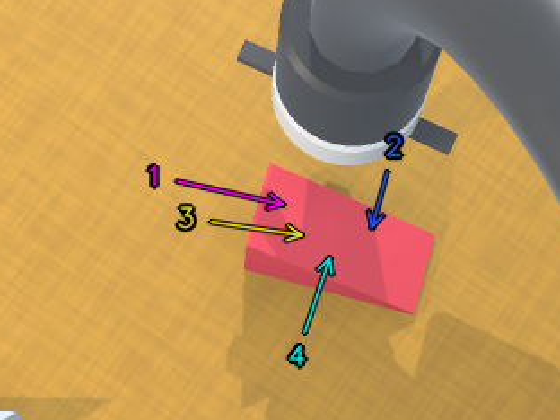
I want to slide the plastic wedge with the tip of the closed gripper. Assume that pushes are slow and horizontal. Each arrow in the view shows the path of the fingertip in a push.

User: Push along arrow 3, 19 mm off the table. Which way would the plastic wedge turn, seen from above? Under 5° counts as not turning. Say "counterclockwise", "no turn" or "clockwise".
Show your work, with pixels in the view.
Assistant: The push goes from (211, 221) to (301, 235).
In the view, it goes mostly right.
The center of mass is at (316, 237).
The push's line passes through the center of mass.
Pushing right, through the center of mass, slides it with almost no turn.
Answer: no turn
